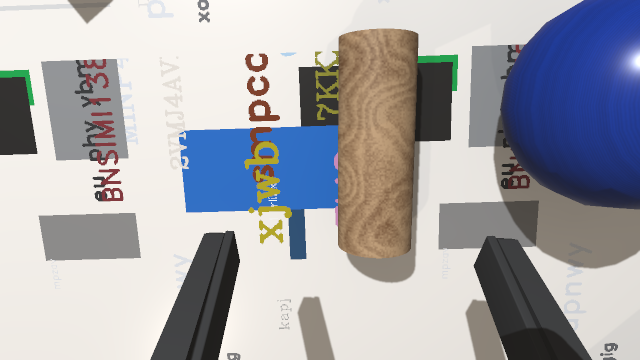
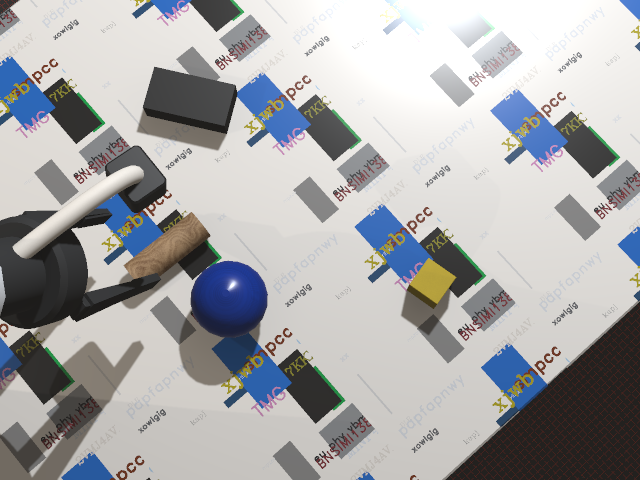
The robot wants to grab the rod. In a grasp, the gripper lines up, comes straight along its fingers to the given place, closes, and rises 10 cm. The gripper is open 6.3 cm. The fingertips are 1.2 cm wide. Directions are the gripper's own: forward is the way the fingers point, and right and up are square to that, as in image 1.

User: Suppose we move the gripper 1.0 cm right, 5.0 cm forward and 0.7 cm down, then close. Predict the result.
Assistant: It's held firmly, and lifts cleanly.
